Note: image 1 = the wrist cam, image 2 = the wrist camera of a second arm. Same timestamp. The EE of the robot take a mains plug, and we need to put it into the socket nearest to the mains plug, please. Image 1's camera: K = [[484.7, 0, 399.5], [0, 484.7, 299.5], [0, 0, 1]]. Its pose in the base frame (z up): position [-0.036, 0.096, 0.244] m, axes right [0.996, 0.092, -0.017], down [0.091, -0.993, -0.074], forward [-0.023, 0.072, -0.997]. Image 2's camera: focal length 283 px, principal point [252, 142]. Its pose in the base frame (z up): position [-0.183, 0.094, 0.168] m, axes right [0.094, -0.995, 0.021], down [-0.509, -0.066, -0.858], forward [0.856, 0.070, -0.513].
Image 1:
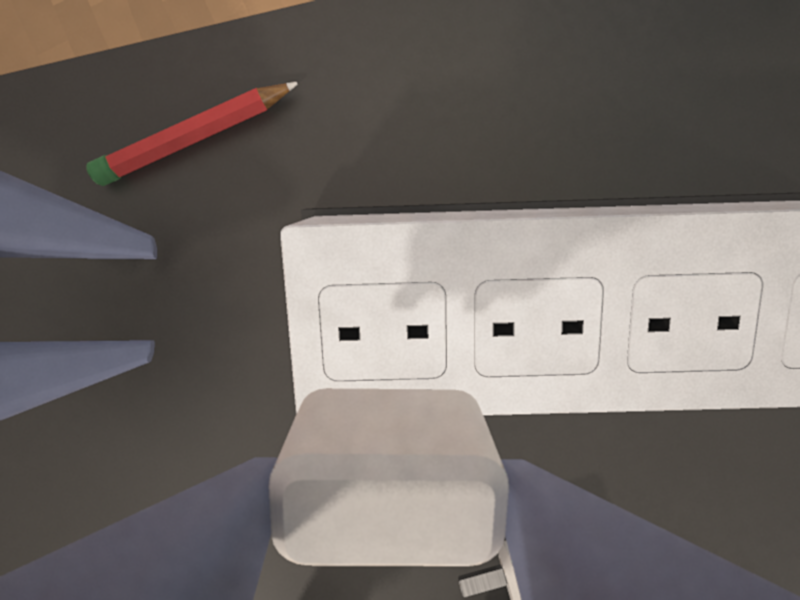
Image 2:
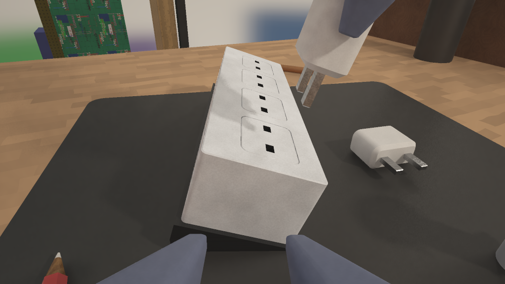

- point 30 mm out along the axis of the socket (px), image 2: [288, 90]
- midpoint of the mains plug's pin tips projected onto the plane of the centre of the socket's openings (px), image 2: [282, 139]
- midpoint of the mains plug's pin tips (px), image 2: [301, 97]
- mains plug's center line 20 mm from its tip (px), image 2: [317, 61]
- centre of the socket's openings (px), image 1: [383, 332]
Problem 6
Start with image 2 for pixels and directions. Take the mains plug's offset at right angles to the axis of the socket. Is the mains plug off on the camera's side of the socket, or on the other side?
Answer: the other side
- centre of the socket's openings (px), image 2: [268, 138]
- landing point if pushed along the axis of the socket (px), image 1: [392, 359]
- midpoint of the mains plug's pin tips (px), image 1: [390, 394]
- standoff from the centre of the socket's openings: 28 mm
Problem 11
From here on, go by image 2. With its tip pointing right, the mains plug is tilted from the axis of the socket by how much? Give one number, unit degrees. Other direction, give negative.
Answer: 0
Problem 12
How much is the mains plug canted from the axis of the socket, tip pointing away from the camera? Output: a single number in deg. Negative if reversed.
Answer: -1
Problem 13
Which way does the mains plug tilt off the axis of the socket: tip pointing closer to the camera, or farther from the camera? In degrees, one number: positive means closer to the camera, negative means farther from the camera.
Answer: 1
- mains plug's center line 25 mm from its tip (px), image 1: [389, 442]
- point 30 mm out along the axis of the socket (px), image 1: [378, 366]
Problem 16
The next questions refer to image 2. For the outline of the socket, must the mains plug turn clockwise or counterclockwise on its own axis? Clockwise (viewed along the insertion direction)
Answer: counterclockwise
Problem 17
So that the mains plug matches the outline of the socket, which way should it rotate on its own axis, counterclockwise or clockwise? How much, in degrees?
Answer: 3° counterclockwise
